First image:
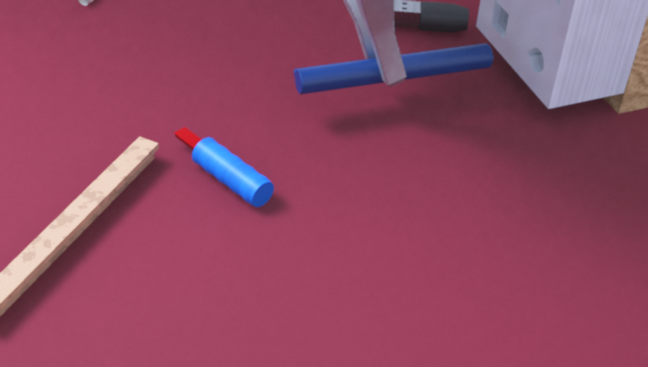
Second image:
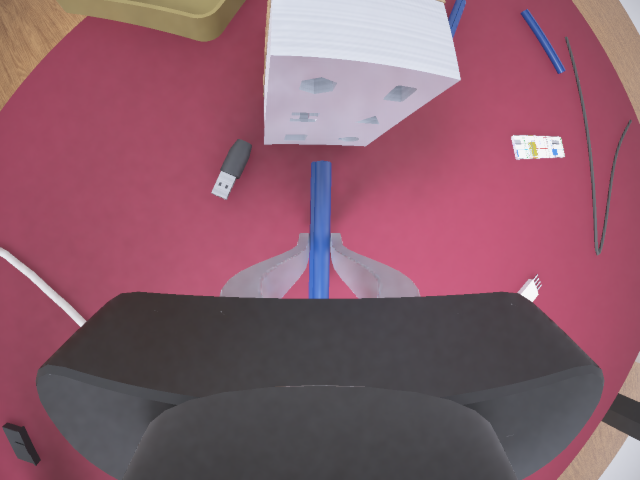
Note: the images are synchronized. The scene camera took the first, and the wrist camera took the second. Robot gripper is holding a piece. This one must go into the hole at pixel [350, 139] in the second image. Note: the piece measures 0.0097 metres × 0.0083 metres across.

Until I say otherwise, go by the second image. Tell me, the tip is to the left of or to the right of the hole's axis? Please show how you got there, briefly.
Tip at (322, 162), hole at (350, 139)
Gap along the axis ≈ 10.9 mm
Pushed straight in, it lands at (322, 140)
Its miss has a component of 27.9 px to the left
Scale that way ≈ 2.09 px/mm
Offset = 27.9 / 2.09 = 13.3 mm
Answer: left

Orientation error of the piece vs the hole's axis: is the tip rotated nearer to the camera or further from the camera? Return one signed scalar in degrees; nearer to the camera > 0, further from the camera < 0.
-2

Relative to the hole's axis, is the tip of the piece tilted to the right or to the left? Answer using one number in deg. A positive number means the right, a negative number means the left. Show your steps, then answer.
Tip at (322, 162)
50 mm back along its center line: (320, 267)
If it were straight, that would be at (325, 267)
The difference has a component of 4.8 px to the left
At about 2.11 px/mm, that's 4.8 / 2.11 = 2.3 mm
Its rear end leans asin(2.3 / 50) = 3° that way, so its tip points to the right
Answer: 3

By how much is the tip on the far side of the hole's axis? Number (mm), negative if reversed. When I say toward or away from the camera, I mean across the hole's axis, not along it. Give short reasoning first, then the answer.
The second image: tip at (322, 162), hole at (350, 139)
The first image: tip at (488, 55), hole at (536, 60)
Let g be the gap along the axis, d the offset away from the second image's camera, and s the offset to the right in the second image
s ≈ -13.4 mm
In the second image it looks 10.6 mm out along the axis: 0.96 g + 0.27 d + 0.01 s = 10.6
In the first image it looks -4.8 mm across the axis (down is positive): 0.91 d + 0.42 s = -4.8
Solving: g = 10.9 mm, d = 0.9 mm
Answer: 0.9
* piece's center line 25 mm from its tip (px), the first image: (420, 64)
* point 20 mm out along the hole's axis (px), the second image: (351, 180)
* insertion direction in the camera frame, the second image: [-0.03, -1.00, -0.05]
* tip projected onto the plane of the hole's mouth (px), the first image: (516, 50)

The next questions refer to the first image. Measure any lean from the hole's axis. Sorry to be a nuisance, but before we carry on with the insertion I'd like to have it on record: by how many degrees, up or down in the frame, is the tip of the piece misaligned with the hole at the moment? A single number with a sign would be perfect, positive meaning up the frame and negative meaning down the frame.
-3°

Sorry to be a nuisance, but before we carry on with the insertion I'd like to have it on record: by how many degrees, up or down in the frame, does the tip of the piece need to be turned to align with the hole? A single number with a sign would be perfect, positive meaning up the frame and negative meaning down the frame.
+3°
